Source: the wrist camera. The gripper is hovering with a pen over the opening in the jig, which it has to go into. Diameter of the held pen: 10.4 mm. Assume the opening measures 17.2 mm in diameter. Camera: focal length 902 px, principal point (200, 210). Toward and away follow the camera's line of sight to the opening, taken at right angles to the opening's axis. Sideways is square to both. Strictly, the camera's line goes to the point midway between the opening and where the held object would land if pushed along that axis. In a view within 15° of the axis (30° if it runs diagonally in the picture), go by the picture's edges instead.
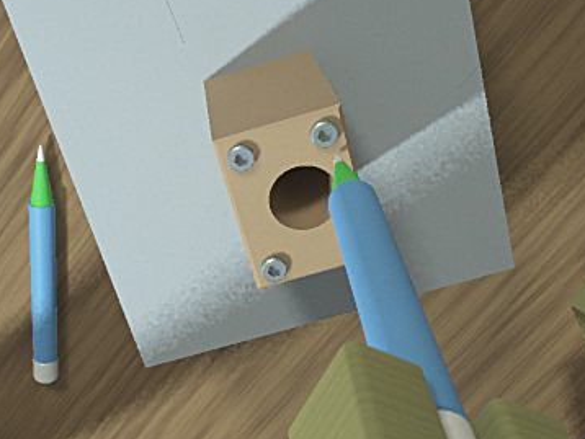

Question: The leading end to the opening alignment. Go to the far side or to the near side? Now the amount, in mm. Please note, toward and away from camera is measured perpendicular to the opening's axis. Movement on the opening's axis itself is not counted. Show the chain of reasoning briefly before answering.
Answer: Leading end at (337, 156), opening at (304, 198)
Gap along the axis ≈ 1.7 mm
Pushed straight in, it lands at (335, 154)
Its miss has a component of 28.8 px to the near side
Scale that way ≈ 3.8 px/mm
Offset = 28.8 / 3.8 = 7.6 mm
Answer: far side, 7.6 mm
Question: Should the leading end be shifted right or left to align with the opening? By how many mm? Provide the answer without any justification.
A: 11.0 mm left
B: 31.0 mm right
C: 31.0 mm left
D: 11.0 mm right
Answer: A
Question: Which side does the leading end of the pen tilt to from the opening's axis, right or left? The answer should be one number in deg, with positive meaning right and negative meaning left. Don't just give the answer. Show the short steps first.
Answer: Leading end at (337, 156)
50 mm back along its center line: (373, 262)
If it were straight, that would be at (384, 254)
The difference has a component of 12.9 px left
At about 5.47 px/mm, that's 12.9 / 5.47 = 2.4 mm
Its rear end leans asin(2.4 / 50) = 3° that way, so its leading end points right
Answer: 3
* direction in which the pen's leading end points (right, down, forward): [0.00, -0.45, 0.90]
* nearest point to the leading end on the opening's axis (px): (305, 201)
